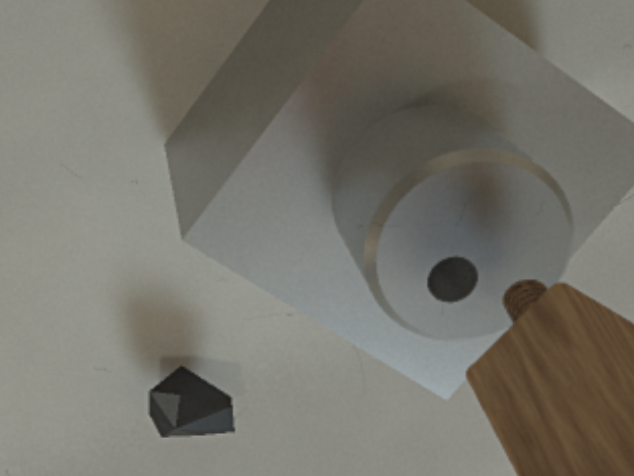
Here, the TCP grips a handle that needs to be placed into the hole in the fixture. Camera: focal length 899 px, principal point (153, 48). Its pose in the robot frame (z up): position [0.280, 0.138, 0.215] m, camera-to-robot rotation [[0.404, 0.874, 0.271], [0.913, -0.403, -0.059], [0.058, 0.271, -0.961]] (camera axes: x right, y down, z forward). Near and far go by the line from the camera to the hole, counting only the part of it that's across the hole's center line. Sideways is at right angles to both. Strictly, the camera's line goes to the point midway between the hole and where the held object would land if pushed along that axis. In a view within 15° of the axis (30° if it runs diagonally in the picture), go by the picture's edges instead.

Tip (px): (525, 296)
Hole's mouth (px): (452, 279)
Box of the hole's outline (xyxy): [427, 256, 477, 302]
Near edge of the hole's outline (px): (438, 262)
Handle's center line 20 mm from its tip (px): (576, 383)
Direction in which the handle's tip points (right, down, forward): [-0.01, -0.40, 0.92]
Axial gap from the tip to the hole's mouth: 7.0 mm
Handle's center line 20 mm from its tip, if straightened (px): (586, 368)
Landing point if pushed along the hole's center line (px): (507, 275)
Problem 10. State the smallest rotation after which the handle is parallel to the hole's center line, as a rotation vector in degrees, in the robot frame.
[-6, -6, 0]
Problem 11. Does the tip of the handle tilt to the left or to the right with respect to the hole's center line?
Right
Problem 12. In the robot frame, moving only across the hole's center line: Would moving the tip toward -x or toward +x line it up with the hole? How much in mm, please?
3.5 mm -x
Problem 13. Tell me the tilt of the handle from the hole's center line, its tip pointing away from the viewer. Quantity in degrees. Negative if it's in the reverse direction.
-4
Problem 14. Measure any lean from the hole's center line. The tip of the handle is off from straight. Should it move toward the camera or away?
away
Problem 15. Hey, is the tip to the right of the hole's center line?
Yes
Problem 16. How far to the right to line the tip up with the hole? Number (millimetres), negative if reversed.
-8.0
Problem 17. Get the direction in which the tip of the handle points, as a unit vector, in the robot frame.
[-0.10, 0.10, -0.99]
